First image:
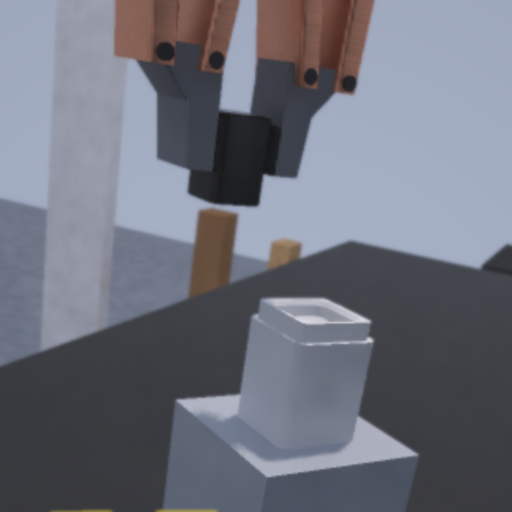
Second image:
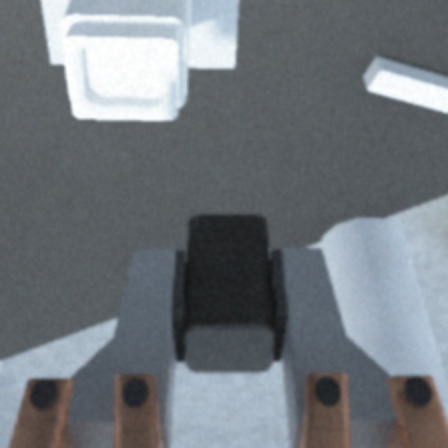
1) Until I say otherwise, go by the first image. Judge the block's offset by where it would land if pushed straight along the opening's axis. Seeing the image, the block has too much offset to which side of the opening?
The left
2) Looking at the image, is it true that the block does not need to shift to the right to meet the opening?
No
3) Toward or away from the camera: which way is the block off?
Away from the camera
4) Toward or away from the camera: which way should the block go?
Toward the camera
